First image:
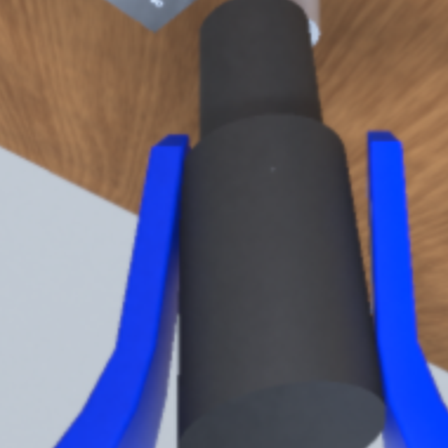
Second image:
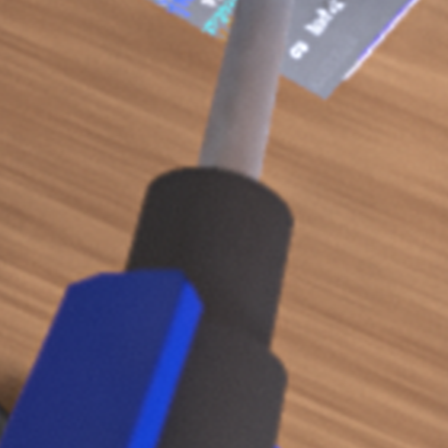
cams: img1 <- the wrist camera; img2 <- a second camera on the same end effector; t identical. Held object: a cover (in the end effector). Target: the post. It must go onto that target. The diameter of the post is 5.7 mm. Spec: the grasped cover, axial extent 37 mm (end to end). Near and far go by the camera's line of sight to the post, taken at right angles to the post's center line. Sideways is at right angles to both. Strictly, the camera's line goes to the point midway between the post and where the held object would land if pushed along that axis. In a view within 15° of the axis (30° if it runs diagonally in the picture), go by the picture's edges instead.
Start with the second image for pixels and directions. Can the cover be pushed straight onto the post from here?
No. Swing the cover's tail end 8.7° toward the camera, pivoting on its leading end. Shift the cover 4.9 mm away from the camera. Then guide it straight on.
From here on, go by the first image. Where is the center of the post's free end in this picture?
[294, 33]
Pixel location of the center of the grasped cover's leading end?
[254, 30]
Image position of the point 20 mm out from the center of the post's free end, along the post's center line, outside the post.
[287, 201]
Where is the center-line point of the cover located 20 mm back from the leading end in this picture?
[267, 210]
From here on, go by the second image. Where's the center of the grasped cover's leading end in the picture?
[221, 209]
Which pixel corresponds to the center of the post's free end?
[214, 233]
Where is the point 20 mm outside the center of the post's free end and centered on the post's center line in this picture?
[176, 411]
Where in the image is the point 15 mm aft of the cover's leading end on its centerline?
[187, 356]
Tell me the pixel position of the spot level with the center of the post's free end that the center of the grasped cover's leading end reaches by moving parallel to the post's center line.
[223, 196]
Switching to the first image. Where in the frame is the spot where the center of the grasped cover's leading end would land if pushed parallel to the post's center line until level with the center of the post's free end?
[255, 19]
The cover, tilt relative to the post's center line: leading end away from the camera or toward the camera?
Toward
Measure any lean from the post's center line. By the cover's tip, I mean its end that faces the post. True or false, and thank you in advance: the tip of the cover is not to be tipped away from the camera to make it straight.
False
